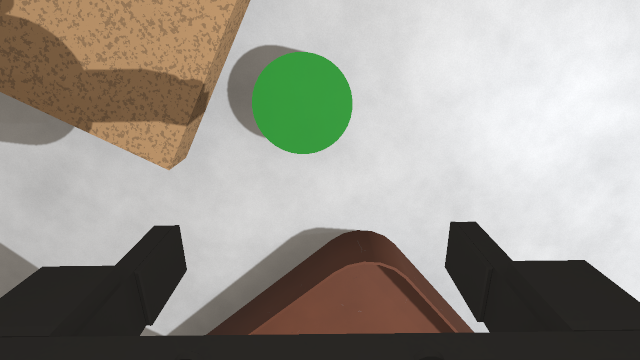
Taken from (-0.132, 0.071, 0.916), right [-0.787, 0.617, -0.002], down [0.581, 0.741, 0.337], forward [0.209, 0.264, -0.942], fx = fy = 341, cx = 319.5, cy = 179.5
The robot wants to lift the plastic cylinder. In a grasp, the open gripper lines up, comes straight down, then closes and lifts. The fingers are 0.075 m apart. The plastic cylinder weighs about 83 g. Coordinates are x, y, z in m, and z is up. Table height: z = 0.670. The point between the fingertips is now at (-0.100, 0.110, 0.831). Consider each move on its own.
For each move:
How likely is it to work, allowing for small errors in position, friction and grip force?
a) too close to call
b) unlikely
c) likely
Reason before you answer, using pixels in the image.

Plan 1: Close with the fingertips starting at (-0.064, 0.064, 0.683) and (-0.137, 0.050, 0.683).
Open fingertips: (235, 115) and (306, 24)
Their height above the table: 0.013 m
Way in: clear.
The fingers overlap it by 0.017 m from their tips.
They meet a corner or a slope.
That's too steep for friction to hold.
Answer: b

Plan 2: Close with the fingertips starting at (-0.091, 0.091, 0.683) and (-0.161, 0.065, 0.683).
Open fingertips: (290, 121) and (351, 19)
Their height above the table: 0.013 m
Way in: a finger hits the plastic cylinder at (297, 133).
Answer: b

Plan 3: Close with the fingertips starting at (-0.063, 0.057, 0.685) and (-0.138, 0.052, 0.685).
Open fingertips: (225, 107) and (308, 26)
Their height above the table: 0.015 m
Way in: clear.
The fingers overlap it by 0.015 m from their tips.
They only catch its edge, so the first finger pushes it aside.
Answer: b

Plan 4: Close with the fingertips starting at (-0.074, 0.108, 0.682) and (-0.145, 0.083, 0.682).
Open fingertips: (288, 154) and (346, 59)
Their height above the table: 0.012 m
Way in: clear.
The fingers overlap it by 0.018 m from their tips.
Width at the pads: 0.061 m
Once gripped, the pads press on it about 5° from head-on.
Weight: about 83 g
Center of mass: (303, 102), 0.010 m horizontally from the middle of where it's gripped
The pads can hold that.
Answer: c

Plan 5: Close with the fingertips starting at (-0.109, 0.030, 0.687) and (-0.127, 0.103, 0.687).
Open fingertips: (250, 26) and (344, 102)
Their height above the table: 0.017 m
Way in: a finger hits the plastic cylinder at (338, 114).
Answer: b
